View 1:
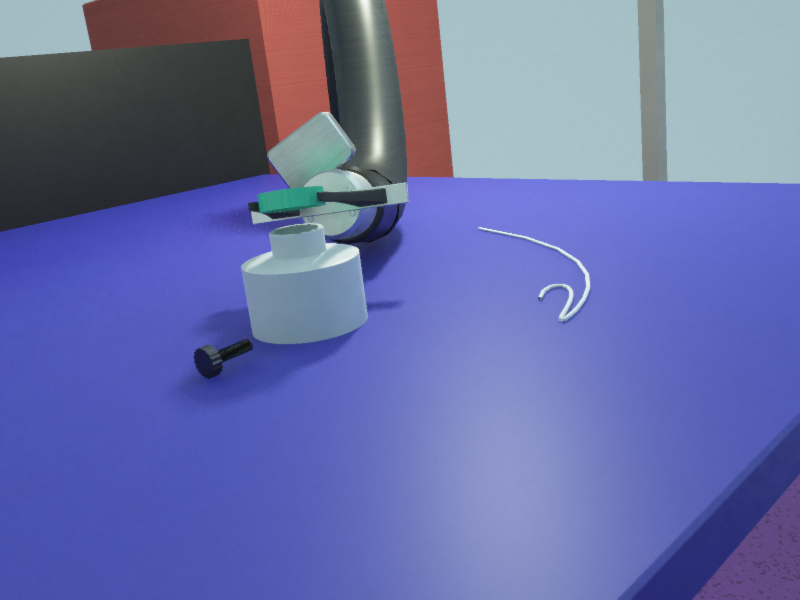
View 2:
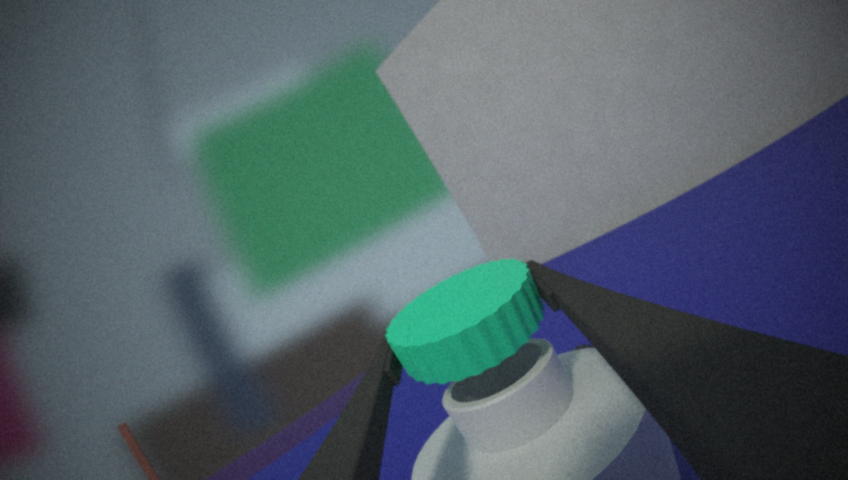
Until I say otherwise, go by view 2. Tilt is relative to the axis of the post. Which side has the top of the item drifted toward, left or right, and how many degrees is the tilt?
Right, 2°
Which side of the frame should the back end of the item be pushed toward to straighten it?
Left
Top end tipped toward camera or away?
toward
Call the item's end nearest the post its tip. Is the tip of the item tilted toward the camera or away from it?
away
